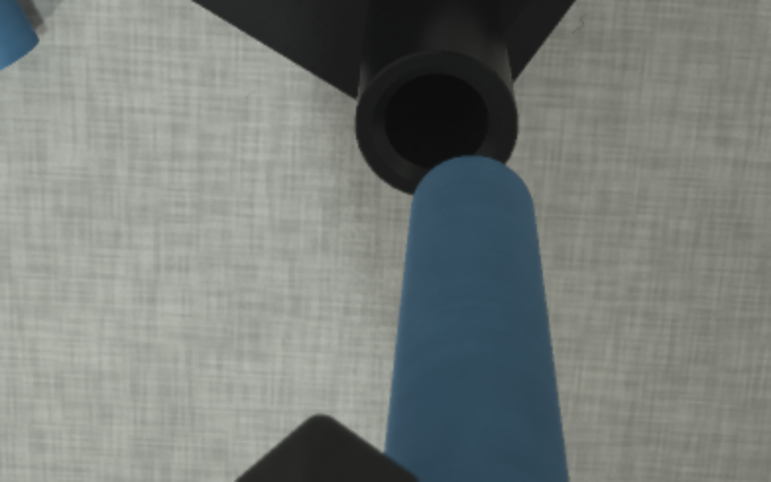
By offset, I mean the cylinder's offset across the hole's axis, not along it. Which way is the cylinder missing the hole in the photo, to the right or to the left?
It's missing it to the right.
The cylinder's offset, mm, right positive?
4 mm
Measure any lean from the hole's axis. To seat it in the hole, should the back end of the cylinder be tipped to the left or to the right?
right
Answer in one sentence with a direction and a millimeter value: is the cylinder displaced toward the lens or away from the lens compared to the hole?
It is displaced 3 mm toward the lens.
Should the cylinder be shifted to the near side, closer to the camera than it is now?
No
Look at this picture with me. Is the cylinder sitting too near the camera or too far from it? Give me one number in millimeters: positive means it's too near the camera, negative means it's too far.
+3 mm
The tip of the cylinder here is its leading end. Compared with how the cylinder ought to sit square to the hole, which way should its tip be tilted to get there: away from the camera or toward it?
Toward it
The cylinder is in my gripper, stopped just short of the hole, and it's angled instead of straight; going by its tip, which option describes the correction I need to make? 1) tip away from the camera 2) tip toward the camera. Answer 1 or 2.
2
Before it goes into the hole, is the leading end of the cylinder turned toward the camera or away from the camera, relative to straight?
away
